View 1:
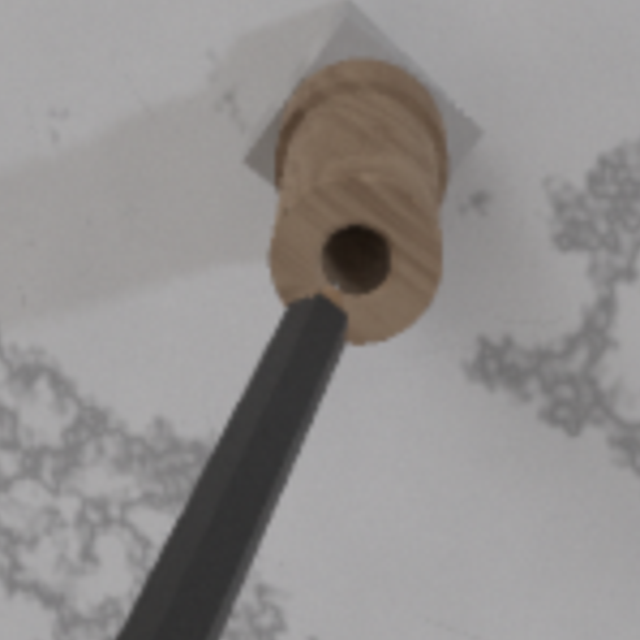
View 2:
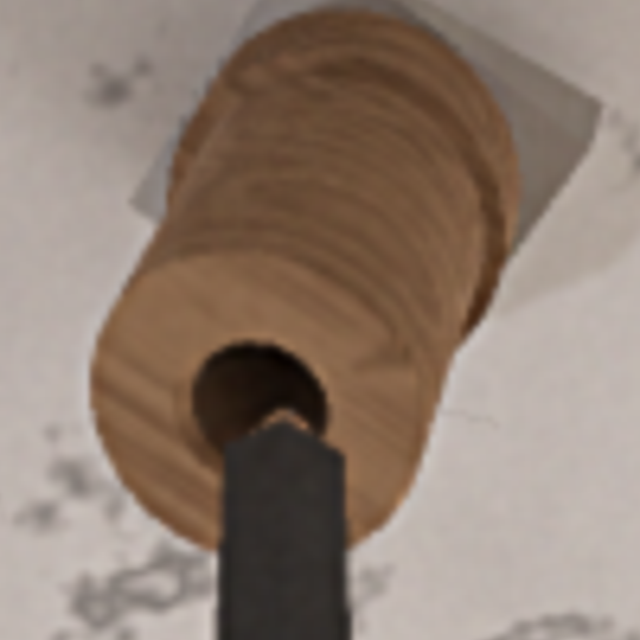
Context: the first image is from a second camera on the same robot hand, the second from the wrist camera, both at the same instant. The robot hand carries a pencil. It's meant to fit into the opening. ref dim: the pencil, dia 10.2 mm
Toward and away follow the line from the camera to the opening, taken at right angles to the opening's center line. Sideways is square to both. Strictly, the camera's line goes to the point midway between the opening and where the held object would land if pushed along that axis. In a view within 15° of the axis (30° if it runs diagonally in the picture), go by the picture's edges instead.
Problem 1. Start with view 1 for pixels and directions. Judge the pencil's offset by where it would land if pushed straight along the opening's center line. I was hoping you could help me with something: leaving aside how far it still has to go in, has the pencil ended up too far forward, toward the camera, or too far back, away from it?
back
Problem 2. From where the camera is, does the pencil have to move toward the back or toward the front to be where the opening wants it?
front
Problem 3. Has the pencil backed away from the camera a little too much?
Yes
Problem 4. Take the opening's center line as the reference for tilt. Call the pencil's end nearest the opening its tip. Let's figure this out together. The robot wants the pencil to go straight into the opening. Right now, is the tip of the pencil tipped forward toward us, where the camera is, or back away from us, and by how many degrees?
Forward toward us, 2 degrees.
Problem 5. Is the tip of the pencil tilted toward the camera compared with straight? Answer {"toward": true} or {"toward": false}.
{"toward": true}
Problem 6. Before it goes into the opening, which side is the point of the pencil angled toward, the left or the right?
It's angled toward the right.
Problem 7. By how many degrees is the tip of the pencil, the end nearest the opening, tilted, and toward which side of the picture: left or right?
9° to the right
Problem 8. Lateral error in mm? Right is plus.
-2.9 mm
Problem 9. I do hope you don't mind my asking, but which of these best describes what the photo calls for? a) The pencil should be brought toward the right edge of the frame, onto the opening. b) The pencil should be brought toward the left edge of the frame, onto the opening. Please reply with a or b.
a
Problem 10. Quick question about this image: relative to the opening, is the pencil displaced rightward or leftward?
It's displaced leftward.
